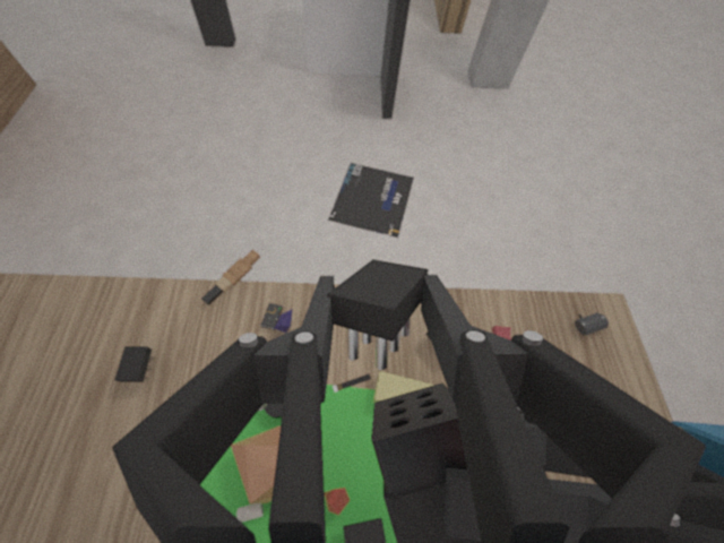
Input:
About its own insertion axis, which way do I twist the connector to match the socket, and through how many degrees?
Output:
Counterclockwise, through 28 degrees.
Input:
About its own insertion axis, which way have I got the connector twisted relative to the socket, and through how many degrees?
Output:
Clockwise, through 28 degrees.
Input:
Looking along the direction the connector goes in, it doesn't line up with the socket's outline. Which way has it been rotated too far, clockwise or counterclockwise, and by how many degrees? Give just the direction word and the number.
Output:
clockwise 28
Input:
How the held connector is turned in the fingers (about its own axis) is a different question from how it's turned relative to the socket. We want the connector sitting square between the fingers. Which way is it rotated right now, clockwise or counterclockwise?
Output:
Right now it's rotated clockwise, by 28°.
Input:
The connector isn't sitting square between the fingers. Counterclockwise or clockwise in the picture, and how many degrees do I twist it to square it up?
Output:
Counterclockwise, 28°
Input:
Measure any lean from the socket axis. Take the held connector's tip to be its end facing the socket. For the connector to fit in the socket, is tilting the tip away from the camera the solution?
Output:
No
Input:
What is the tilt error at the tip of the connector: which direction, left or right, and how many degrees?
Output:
Left, 16°
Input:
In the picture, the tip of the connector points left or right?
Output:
left
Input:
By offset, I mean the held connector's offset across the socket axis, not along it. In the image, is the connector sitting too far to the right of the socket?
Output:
No
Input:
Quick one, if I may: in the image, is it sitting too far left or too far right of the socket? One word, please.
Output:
left
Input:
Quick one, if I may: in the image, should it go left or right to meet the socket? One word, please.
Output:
right
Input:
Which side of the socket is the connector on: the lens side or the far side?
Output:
the far side
